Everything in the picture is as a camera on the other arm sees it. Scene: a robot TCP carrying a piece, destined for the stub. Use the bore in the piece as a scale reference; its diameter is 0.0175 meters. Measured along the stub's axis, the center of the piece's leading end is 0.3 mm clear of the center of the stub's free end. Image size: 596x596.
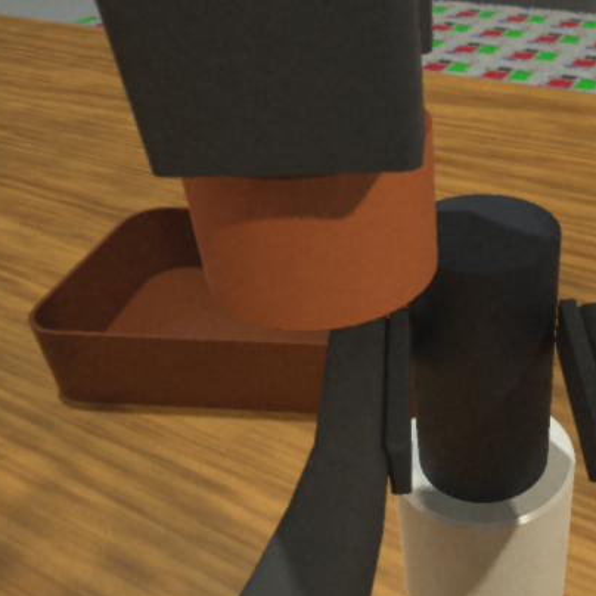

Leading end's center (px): (325, 265)
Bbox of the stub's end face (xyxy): [401, 194, 561, 273]
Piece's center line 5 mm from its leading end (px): (318, 220)
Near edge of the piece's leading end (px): (318, 332)
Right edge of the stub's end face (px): (559, 224)
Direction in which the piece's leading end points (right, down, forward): [0.01, 0.82, 0.57]
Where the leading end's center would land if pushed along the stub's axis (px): (325, 268)
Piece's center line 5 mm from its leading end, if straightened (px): (318, 220)
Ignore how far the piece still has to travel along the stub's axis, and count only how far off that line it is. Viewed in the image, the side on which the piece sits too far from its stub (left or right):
Left
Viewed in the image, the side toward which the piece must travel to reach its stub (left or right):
Right
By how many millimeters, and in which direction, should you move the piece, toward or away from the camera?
5.4 mm away from the camera
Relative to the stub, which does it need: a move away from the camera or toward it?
away
